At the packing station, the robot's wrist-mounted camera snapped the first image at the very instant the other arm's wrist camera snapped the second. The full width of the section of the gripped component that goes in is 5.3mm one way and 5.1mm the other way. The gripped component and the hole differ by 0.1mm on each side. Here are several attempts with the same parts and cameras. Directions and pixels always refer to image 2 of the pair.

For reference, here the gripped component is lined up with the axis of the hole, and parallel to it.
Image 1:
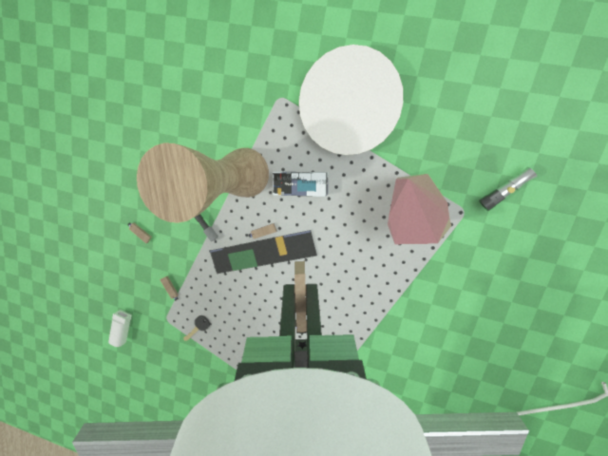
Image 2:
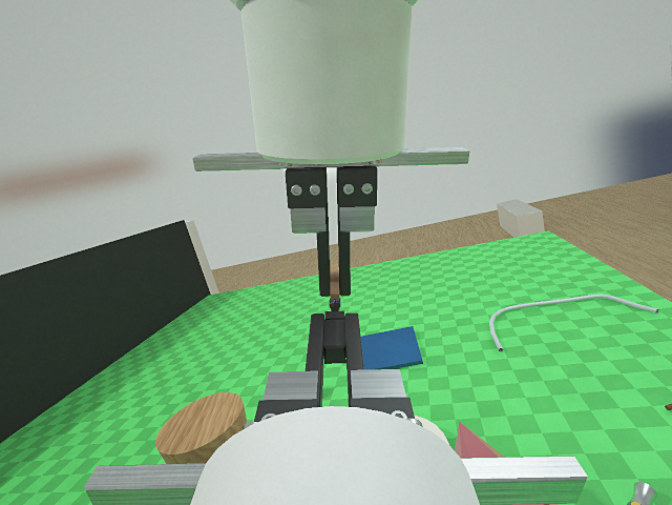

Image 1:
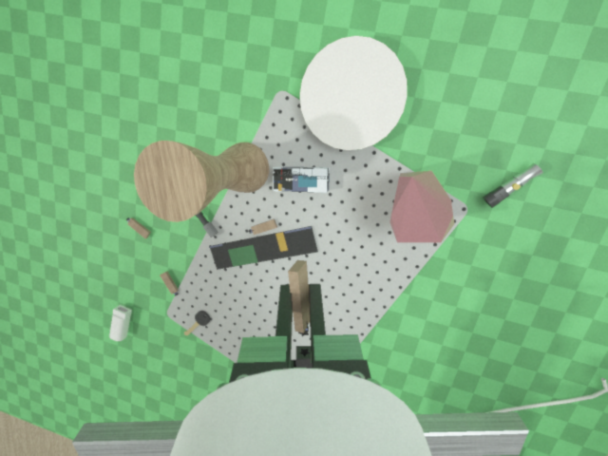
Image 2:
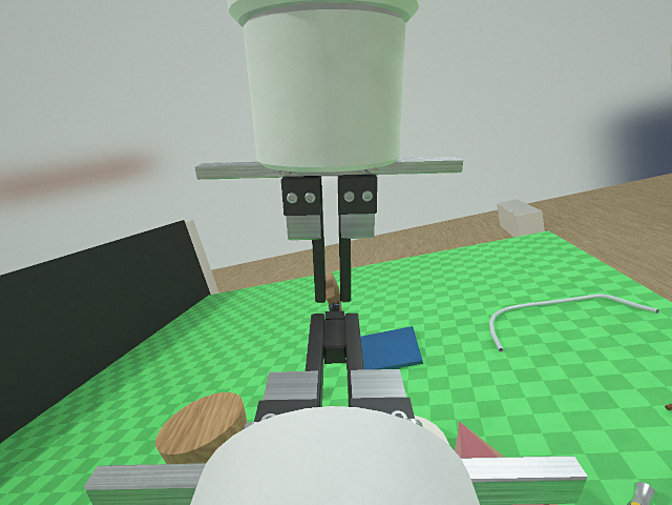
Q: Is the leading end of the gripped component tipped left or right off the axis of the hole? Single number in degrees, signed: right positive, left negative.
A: 3.1
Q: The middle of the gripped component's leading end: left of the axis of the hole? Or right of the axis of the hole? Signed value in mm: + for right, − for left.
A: 0.0
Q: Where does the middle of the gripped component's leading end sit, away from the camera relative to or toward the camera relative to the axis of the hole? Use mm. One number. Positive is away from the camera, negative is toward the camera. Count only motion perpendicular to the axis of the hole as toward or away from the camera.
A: 2.3
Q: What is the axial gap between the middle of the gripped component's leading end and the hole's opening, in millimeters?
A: 9.7

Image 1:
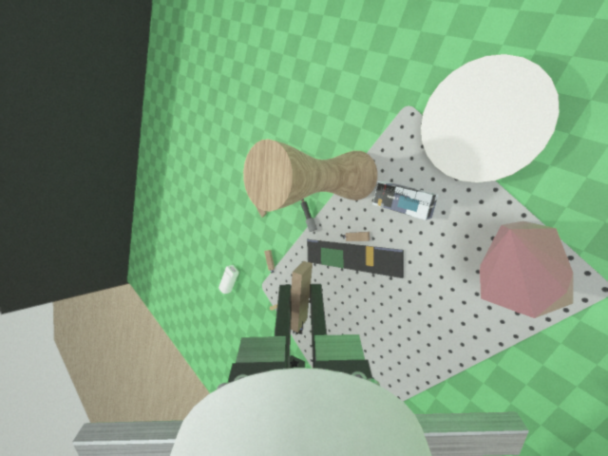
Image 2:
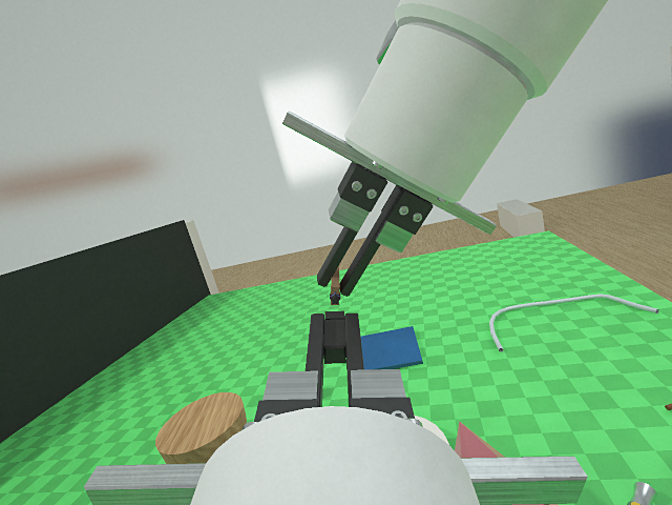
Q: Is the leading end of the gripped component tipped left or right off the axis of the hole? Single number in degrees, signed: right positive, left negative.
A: 0.0
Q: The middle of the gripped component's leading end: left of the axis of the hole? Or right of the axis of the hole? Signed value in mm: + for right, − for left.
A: 0.1
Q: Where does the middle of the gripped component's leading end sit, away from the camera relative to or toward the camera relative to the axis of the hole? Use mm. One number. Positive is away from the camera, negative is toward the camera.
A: 2.6
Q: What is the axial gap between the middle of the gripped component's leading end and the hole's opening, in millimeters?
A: 19.0

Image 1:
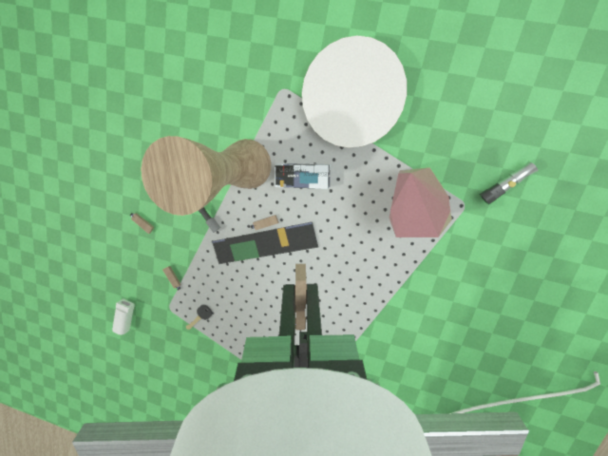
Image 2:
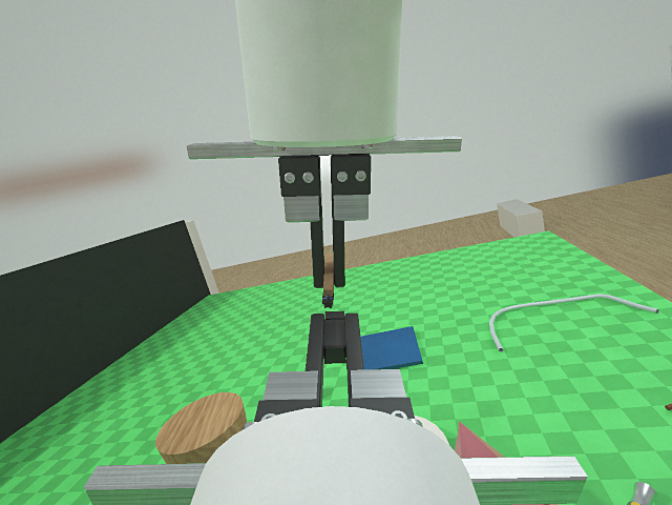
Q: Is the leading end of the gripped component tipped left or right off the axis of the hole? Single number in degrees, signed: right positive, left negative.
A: -1.1
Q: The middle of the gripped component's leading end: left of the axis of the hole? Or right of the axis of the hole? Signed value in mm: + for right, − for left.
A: -3.4
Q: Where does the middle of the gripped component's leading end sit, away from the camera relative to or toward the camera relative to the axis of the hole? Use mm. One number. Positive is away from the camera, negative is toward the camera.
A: -1.9
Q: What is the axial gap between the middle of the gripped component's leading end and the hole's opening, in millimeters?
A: 8.4
